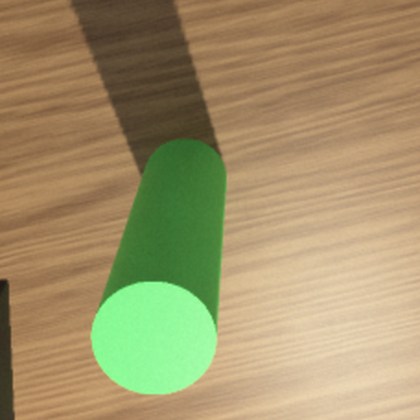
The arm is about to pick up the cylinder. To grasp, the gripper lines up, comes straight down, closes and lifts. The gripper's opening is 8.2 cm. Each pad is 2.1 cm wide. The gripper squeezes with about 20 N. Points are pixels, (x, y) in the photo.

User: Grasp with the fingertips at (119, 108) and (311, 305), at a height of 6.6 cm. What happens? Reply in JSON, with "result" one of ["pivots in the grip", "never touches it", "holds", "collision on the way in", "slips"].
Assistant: {"result": "slips"}
